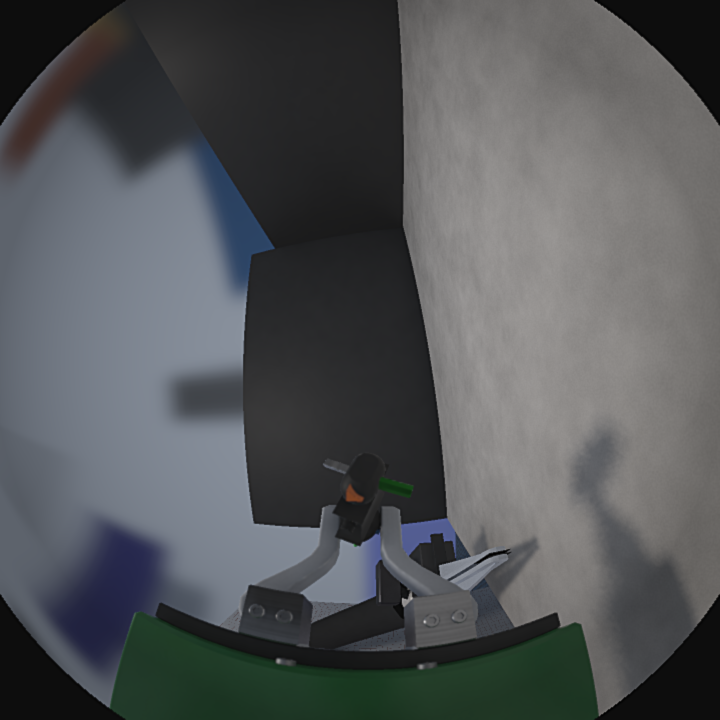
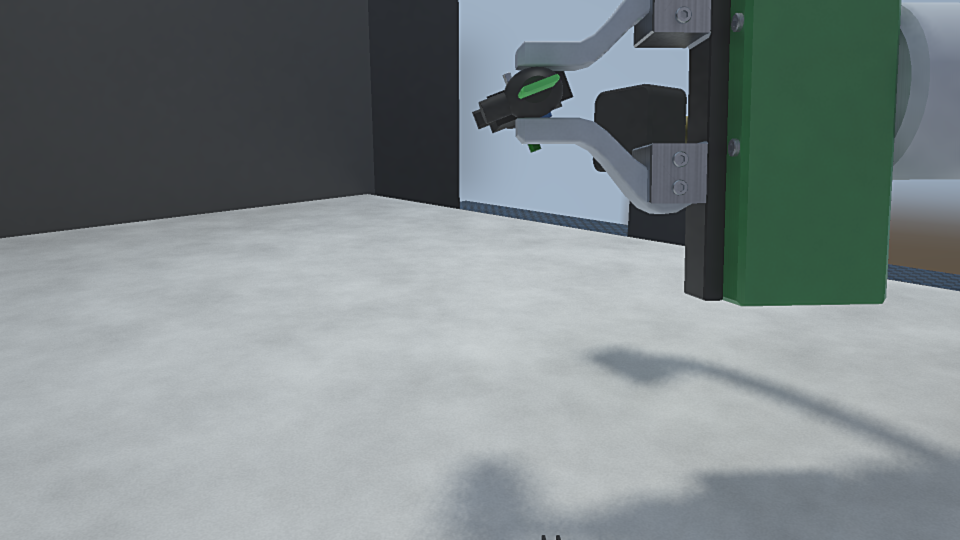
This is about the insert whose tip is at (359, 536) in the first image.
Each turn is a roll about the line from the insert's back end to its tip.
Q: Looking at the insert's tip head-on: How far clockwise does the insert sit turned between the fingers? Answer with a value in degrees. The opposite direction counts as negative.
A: -20.7
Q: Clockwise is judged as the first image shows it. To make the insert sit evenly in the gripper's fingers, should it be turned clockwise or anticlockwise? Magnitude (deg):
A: 20.7 degrees anticlockwise
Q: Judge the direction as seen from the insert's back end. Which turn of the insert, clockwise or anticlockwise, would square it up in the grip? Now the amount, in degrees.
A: 20.7 degrees anticlockwise
